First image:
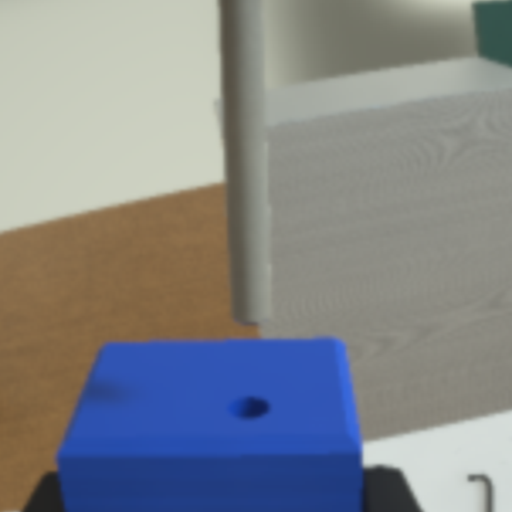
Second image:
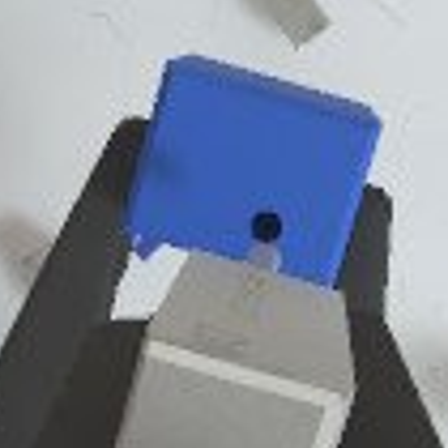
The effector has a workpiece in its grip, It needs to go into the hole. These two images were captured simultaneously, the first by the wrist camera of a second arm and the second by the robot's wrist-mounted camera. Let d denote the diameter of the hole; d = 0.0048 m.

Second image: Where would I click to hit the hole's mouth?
[265, 226]
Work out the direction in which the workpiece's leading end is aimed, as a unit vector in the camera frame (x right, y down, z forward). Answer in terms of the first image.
[0.02, 0.89, 0.46]
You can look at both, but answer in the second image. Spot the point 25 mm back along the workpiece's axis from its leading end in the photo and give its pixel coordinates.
[254, 302]
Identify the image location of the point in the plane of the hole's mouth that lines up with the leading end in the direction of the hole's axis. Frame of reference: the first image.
[255, 416]
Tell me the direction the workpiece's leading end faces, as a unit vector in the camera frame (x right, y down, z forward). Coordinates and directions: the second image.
[0.00, -0.14, 0.99]
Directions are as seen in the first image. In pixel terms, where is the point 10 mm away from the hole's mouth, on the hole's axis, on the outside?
[245, 326]
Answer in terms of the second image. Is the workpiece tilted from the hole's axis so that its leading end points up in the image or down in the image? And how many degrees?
1° down
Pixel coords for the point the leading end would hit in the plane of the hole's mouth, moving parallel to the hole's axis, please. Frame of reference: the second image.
[267, 240]
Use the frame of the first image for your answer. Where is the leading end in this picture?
[251, 319]
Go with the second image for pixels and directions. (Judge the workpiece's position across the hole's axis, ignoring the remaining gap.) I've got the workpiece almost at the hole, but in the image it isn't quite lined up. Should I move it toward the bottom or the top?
top
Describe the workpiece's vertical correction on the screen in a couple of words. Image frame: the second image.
Move it up
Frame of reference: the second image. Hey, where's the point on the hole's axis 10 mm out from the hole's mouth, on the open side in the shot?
[263, 240]
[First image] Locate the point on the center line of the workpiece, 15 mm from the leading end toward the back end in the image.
[246, 178]
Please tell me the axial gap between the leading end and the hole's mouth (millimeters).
11.7
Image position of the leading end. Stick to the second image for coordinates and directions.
[264, 257]
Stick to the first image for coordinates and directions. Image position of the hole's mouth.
[248, 407]
